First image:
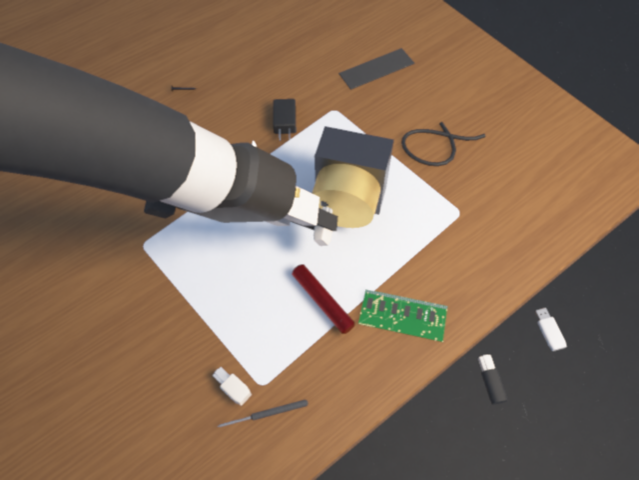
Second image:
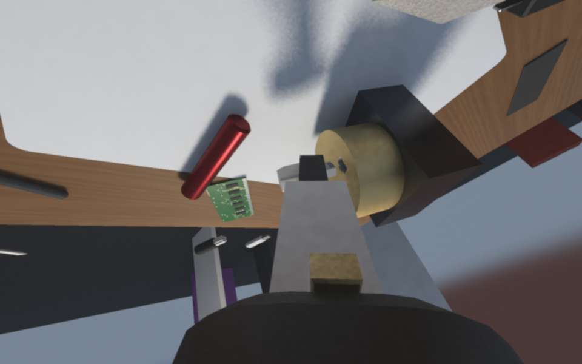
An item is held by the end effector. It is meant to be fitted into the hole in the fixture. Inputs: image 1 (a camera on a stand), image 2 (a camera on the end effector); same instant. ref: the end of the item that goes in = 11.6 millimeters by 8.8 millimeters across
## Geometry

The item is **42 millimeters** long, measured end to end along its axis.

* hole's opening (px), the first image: [323, 204]
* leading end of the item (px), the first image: [327, 209]
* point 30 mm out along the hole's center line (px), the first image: [316, 226]
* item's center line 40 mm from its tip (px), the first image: [321, 241]
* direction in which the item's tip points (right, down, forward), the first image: [0.17, -0.89, 0.43]
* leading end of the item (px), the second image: [333, 168]
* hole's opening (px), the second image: [342, 165]
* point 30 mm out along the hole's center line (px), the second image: [304, 173]
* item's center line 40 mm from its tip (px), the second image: [282, 180]
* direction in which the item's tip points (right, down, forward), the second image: [0.97, -0.23, 0.13]
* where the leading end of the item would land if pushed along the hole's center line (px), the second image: [338, 166]
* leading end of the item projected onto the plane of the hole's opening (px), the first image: [328, 206]

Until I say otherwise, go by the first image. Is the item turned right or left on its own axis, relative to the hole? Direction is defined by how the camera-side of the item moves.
left

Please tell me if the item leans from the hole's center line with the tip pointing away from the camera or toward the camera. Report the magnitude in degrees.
toward, 2°

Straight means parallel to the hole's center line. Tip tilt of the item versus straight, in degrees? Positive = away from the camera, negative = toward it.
-2°

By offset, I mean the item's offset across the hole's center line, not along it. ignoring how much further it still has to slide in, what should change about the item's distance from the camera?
make it closer

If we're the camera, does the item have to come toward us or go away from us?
toward us

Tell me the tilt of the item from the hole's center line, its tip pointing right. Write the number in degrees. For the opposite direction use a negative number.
-6

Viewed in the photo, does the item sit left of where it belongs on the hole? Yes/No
No

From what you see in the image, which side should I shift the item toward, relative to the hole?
The left
